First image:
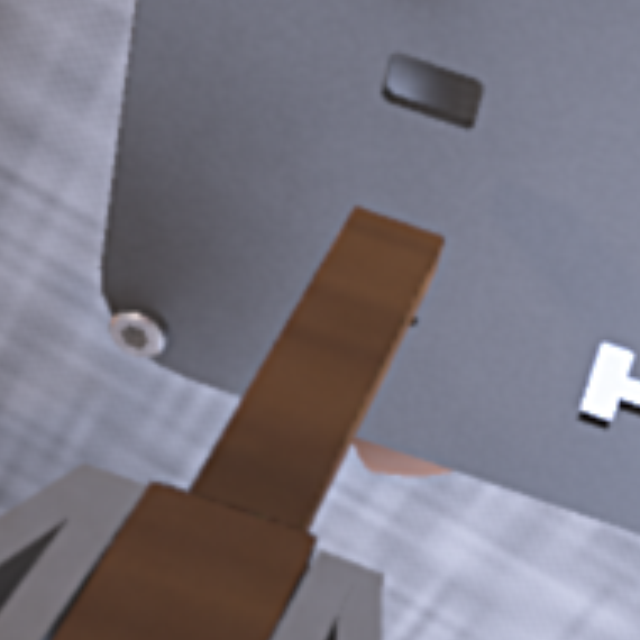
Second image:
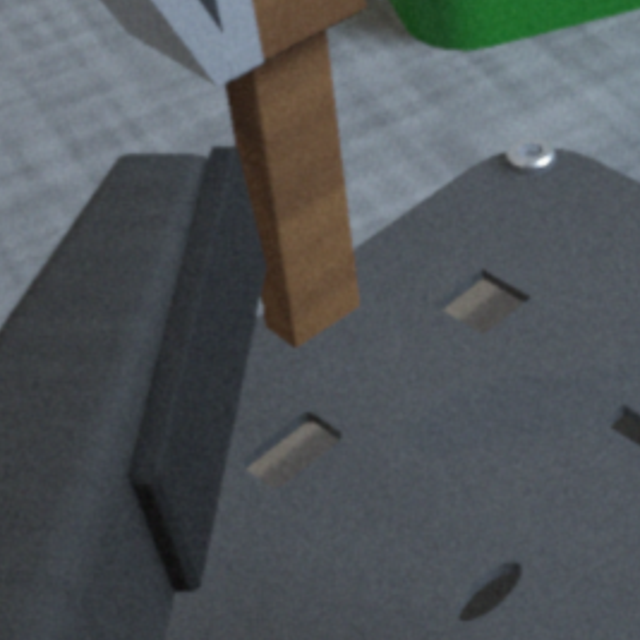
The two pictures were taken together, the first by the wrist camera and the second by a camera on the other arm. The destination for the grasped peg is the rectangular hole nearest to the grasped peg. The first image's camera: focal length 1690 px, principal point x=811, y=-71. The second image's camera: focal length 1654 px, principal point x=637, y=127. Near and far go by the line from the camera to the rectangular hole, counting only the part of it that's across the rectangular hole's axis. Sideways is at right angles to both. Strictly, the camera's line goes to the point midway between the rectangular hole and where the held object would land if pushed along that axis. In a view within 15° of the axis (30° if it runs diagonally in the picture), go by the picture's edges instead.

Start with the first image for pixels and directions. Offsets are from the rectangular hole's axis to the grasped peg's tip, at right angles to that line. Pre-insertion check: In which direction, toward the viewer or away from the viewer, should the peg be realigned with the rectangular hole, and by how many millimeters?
Toward the viewer, 1.8 mm

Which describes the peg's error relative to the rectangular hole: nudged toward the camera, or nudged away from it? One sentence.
It's nudged away from the camera.

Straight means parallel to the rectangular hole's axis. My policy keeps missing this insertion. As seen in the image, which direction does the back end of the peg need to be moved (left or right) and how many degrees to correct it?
Left, 2 degrees

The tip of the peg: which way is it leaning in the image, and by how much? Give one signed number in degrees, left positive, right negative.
2°

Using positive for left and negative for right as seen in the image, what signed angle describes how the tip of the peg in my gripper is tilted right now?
2°

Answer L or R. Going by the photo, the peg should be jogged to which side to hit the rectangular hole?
L
